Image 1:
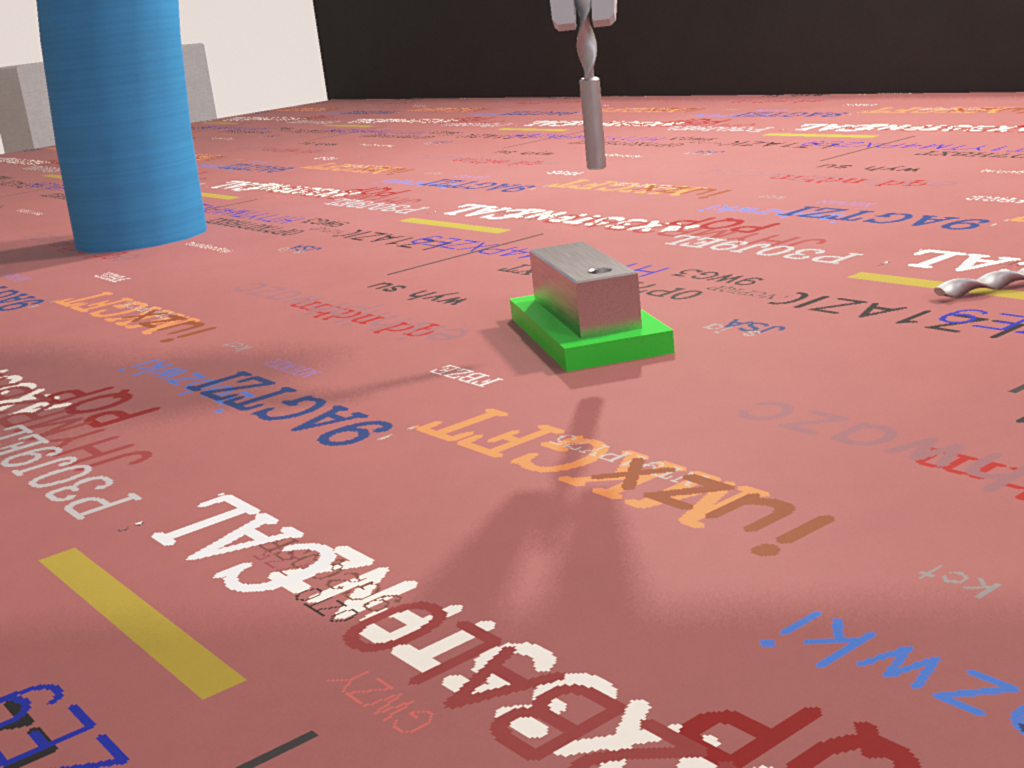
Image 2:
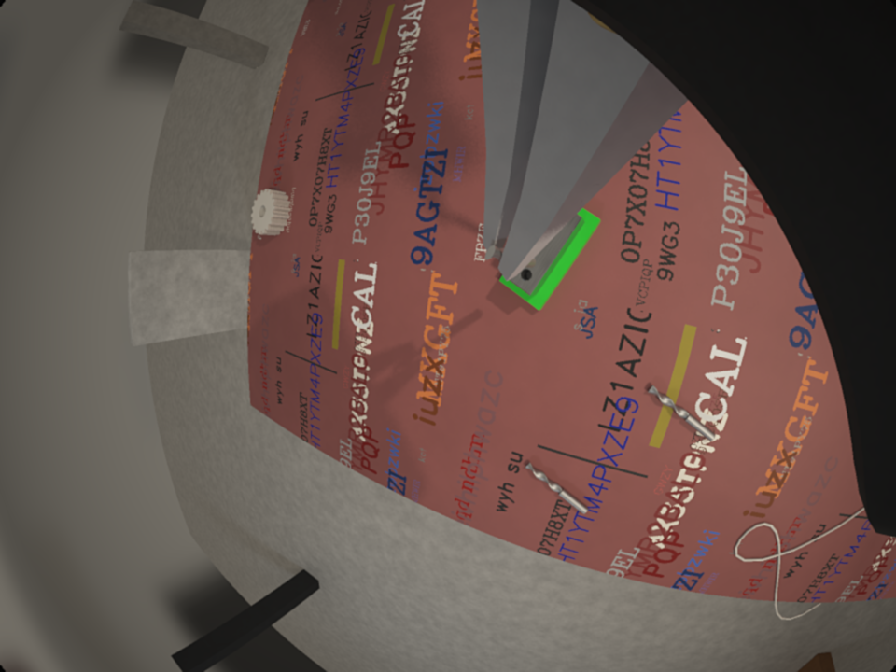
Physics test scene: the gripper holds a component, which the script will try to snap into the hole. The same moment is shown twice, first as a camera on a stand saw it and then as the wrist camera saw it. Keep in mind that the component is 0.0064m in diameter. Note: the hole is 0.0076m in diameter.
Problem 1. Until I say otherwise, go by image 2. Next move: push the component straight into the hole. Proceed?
No. Shift the component 10.6 mm to the left and 6.2 mm toward the bottom of the picture. Then slide it straight in.
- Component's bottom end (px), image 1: [596, 168]
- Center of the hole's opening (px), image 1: [599, 270]
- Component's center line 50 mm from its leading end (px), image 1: [583, 9]
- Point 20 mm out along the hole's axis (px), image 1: [594, 209]
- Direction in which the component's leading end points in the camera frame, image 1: [0.10, 0.95, 0.30]
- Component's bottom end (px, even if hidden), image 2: [530, 262]
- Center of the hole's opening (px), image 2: [526, 274]
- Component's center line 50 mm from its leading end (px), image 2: [502, 255]
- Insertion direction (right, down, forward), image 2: [0.46, -0.14, 0.88]
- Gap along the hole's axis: 31.2 mm
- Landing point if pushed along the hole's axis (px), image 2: [542, 265]
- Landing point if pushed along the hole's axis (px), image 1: [605, 262]
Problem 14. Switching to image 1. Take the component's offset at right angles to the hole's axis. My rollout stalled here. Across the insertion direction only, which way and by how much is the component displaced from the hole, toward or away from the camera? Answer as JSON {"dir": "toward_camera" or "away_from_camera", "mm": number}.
{"dir": "away_from_camera", "mm": 12.1}
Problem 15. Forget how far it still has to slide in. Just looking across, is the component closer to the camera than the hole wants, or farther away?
farther away
